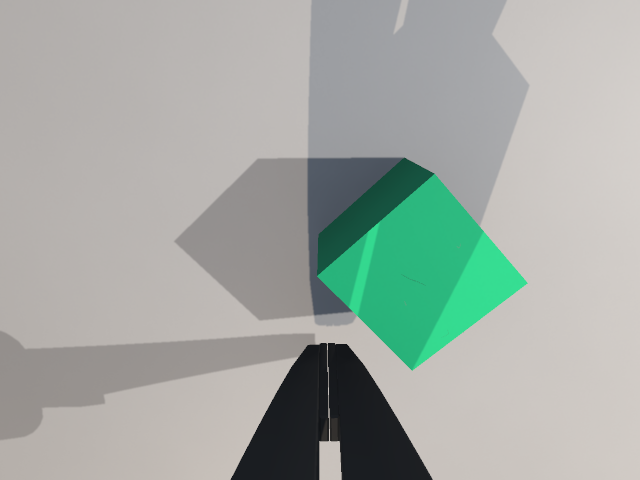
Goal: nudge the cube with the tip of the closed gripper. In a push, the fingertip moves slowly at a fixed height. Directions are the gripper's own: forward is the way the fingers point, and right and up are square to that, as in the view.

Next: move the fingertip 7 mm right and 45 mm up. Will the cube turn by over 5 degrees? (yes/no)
yes

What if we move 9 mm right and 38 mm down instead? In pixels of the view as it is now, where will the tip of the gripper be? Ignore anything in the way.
(356, 446)

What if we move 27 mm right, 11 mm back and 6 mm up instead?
(418, 352)
